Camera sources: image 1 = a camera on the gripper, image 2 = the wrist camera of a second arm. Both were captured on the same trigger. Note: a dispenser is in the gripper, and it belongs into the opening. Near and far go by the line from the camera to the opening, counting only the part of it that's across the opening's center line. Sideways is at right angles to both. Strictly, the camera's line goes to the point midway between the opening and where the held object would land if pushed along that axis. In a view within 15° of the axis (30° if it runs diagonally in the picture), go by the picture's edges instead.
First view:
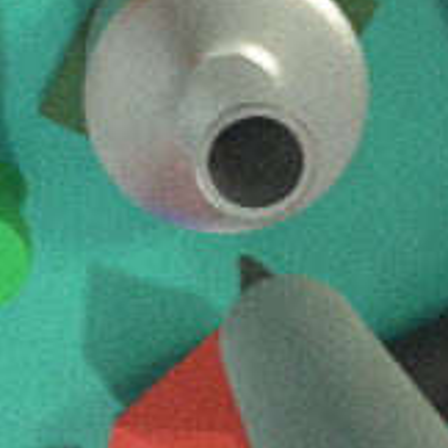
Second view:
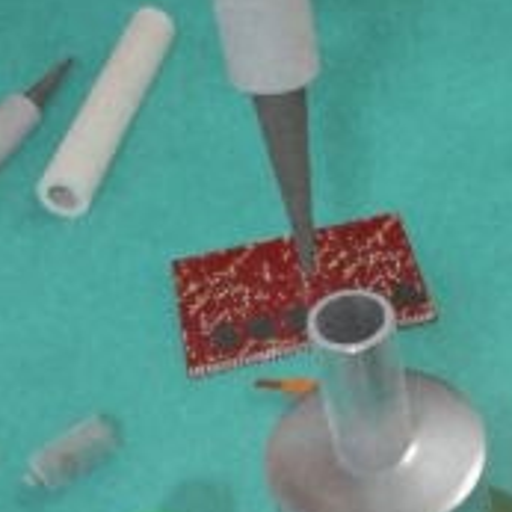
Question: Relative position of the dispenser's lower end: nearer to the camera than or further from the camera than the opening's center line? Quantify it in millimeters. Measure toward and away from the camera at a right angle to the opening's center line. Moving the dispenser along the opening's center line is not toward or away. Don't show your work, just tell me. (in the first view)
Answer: 7 mm further
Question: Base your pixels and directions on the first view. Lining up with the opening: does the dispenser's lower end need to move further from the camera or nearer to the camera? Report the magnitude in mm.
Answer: 7 mm nearer
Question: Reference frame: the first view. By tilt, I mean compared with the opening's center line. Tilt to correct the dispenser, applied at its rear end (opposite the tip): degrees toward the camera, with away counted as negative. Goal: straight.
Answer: -8°
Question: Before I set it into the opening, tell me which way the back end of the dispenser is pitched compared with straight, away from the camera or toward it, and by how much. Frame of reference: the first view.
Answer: Toward the camera by 8°
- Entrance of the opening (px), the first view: (255, 162)
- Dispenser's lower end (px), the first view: (245, 261)
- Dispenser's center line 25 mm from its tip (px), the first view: (266, 299)
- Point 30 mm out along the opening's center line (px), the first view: (280, 215)
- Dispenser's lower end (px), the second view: (310, 273)
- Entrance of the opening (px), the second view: (350, 318)
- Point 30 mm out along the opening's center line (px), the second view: (332, 223)
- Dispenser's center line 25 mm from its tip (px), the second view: (292, 173)
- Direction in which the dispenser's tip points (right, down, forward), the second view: [0.05, 0.77, 0.64]
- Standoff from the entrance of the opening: 24 mm
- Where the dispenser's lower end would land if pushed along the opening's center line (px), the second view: (327, 348)
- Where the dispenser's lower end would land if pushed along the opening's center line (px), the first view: (229, 214)
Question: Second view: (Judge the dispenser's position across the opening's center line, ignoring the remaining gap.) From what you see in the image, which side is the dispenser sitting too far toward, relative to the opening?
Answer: The left
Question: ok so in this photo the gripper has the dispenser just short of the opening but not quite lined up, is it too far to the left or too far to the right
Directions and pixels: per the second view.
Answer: too far to the left
